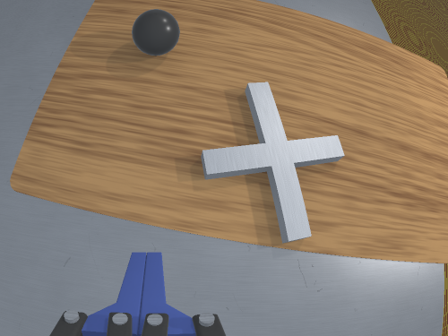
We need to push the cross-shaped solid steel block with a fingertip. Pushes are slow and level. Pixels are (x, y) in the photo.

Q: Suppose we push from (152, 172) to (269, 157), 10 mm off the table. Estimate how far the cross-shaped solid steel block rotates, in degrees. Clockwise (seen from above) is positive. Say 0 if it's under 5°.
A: 0
